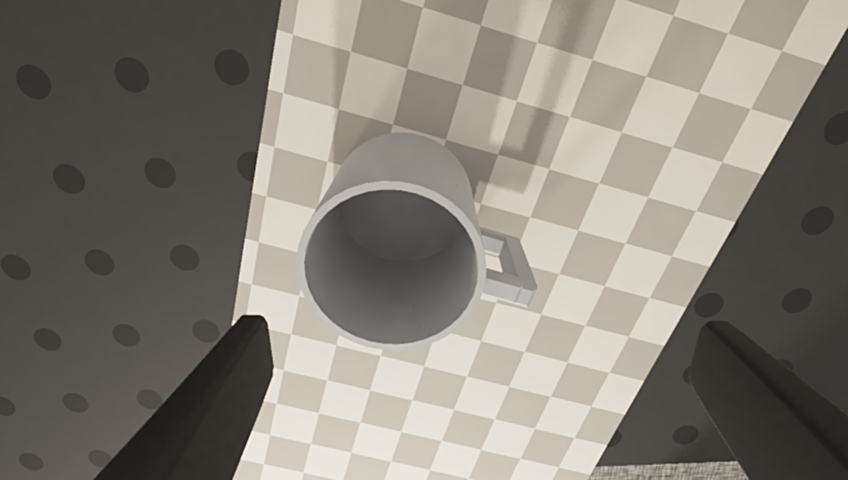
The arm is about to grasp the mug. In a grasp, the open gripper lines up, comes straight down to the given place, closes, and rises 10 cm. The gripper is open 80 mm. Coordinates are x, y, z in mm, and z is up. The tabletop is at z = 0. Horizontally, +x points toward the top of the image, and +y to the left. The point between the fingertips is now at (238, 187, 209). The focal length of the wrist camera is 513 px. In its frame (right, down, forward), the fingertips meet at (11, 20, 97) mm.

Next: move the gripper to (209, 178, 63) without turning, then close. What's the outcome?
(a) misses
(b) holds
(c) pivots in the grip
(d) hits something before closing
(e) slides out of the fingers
b

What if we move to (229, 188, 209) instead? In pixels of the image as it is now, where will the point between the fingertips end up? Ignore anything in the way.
(470, 387)

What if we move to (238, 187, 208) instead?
(481, 343)
